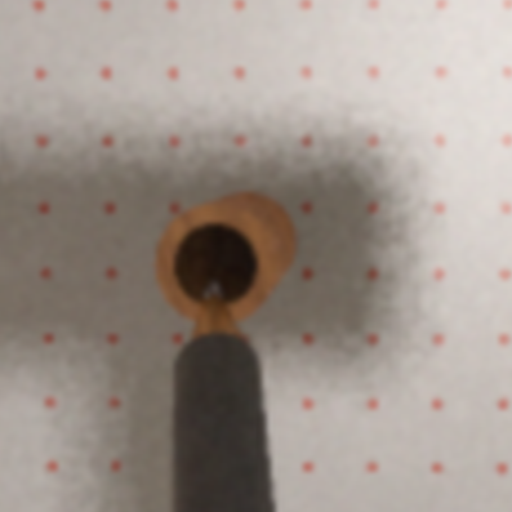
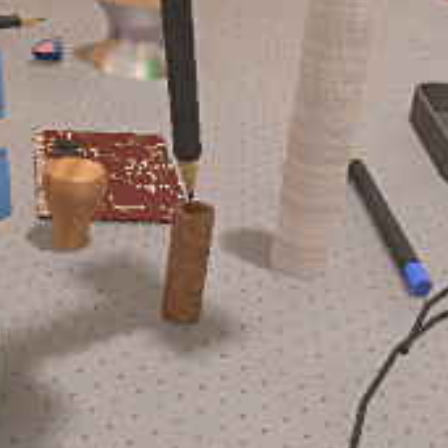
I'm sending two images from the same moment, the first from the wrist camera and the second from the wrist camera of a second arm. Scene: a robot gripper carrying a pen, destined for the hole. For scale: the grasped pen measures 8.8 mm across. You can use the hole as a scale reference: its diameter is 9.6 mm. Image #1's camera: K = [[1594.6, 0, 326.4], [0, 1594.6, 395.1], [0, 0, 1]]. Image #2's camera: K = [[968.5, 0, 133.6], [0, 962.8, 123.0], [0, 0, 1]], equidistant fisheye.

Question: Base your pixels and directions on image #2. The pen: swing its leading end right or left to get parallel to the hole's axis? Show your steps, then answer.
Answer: Leading end at (191, 202)
50 mm back along its center line: (181, 77)
If it were straight, that would be at (209, 56)
The difference has a component of 23.8 px left
At about 3.33 px/mm, that's 23.8 / 3.33 = 7.1 mm
Its back end leans asin(7.1 / 50) = 8° that way, so its leading end points right
Answer: Left
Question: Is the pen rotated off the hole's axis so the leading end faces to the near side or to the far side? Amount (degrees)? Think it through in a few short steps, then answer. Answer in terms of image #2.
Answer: If it were straight, the pen would be seen about 65° from end-on
It's seen about 47° from end-on
Its back end leans 65 - 47 = 18° to the near side, so its leading end points to the far side
Answer: Far side, 18 degrees
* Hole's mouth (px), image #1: (215, 265)
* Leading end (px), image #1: (213, 286)
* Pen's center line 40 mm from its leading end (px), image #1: (222, 470)
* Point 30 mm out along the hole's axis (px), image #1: (181, 290)
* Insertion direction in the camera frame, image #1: [0.04, -0.16, 0.99]
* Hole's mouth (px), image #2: (194, 209)
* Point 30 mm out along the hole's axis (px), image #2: (205, 124)
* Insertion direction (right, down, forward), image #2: [-0.09, 0.93, 0.35]
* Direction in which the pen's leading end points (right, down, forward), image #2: [0.09, 0.79, 0.61]
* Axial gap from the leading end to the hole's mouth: 2.9 mm
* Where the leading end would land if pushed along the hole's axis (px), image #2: (190, 210)
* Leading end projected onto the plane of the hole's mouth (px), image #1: (216, 283)
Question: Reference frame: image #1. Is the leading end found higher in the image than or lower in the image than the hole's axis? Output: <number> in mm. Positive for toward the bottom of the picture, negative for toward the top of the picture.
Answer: 2.1
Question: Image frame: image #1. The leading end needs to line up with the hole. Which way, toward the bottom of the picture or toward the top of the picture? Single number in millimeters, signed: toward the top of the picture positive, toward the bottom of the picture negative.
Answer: 2.1
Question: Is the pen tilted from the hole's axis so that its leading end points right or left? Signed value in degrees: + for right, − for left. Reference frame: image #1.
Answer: -7
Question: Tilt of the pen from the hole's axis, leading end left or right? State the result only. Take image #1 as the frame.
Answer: Left
